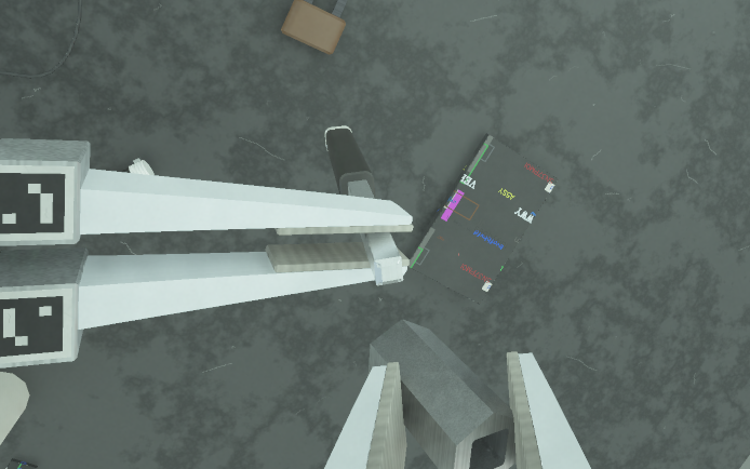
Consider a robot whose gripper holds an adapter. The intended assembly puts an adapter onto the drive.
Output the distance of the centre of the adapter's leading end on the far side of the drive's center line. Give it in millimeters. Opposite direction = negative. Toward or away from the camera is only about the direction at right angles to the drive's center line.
2.6

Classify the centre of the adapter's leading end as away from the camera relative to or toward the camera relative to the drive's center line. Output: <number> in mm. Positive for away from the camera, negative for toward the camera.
2.6

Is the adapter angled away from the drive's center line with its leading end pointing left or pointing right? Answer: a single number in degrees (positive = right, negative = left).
-15

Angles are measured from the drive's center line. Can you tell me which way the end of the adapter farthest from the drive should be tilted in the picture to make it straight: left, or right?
Left

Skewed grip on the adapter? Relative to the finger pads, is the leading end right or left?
left

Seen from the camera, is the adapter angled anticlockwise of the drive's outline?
No

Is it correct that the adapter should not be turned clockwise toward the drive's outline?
Yes

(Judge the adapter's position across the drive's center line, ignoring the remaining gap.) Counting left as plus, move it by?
-3.6 mm

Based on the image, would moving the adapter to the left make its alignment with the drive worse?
Yes

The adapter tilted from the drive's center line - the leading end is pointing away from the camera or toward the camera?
toward

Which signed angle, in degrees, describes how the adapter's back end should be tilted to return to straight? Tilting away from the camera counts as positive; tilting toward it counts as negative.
-9°
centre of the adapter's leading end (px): (398, 352)
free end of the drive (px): (389, 273)
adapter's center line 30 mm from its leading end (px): (488, 452)
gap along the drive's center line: 29.0 mm
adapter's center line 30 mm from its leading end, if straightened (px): (431, 456)
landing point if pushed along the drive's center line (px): (378, 288)
